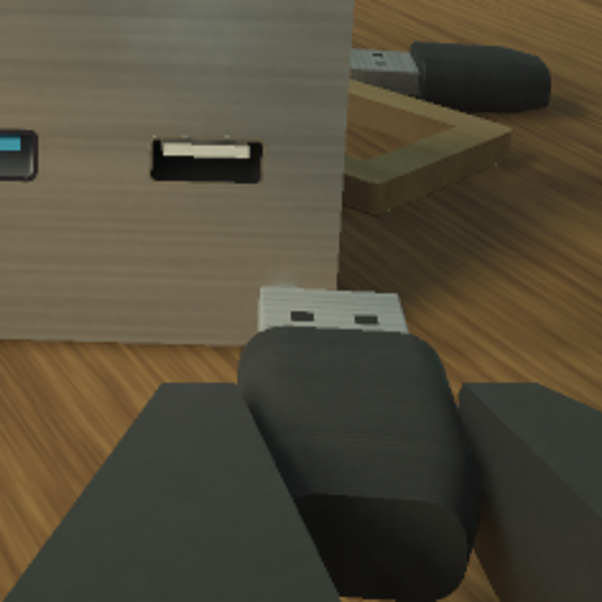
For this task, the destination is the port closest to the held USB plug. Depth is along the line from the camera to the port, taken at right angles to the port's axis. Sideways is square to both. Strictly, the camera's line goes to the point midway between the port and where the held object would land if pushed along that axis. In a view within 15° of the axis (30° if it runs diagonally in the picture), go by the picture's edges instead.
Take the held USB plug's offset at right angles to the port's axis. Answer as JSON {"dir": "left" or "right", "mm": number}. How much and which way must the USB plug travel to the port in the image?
{"dir": "left", "mm": 6}
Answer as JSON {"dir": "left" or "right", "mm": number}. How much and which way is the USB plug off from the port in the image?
{"dir": "right", "mm": 6}
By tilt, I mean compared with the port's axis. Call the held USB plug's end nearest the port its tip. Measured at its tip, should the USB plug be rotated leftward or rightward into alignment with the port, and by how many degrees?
Leftward, 6°
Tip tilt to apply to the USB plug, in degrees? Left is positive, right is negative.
+6°
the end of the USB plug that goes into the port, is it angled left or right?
right
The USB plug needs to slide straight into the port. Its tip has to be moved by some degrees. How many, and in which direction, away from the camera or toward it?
3 degrees, toward the camera.
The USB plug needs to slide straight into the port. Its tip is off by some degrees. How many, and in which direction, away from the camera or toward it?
3 degrees, away from the camera.
